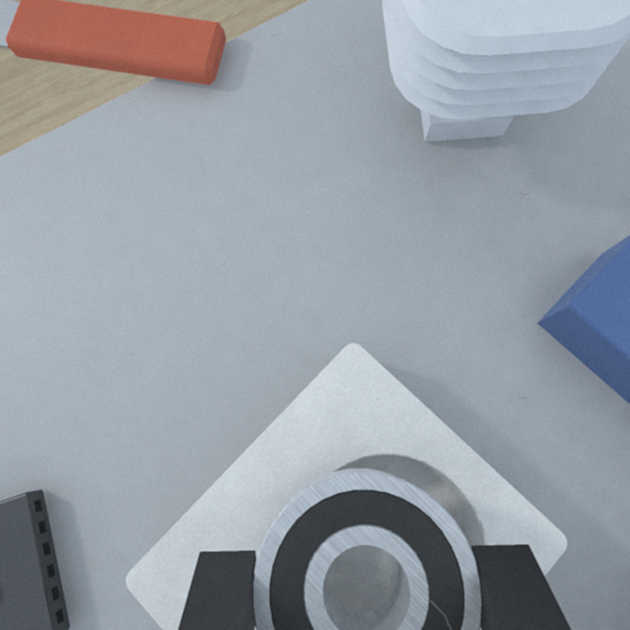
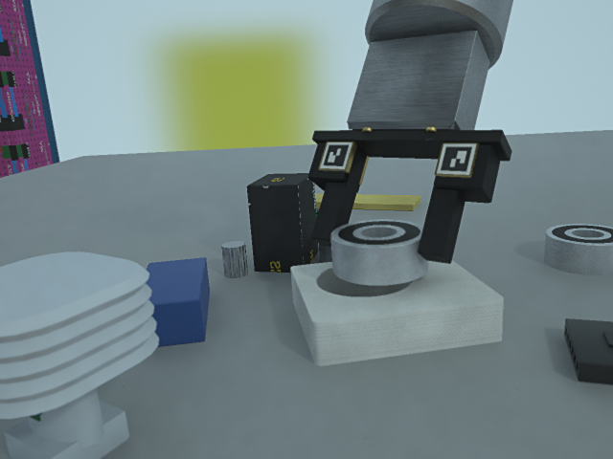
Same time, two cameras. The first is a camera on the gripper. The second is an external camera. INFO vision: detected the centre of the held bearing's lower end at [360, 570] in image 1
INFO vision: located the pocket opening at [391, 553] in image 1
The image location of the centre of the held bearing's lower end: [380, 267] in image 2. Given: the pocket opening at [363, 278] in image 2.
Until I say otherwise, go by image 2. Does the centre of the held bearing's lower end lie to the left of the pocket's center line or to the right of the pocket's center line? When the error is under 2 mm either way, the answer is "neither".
right
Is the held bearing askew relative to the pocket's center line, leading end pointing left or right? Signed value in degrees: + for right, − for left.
0
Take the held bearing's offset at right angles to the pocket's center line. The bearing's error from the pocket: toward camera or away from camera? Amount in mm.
Toward camera, 1.9 mm.
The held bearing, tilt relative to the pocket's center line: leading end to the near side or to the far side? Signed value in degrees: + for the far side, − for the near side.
1
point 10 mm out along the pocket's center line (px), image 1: [396, 563]
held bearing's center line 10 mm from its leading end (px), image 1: [363, 581]
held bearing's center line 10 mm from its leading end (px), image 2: [379, 247]
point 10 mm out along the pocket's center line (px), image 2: [363, 259]
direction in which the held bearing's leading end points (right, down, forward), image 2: [0.07, 0.96, 0.28]
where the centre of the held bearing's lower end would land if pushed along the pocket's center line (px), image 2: [380, 279]
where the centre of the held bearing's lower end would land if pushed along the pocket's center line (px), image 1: [359, 563]
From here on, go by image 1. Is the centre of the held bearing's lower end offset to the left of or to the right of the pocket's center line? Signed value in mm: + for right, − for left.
-7.9
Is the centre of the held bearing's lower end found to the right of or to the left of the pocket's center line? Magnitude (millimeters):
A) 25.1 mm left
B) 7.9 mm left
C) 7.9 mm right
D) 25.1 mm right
B
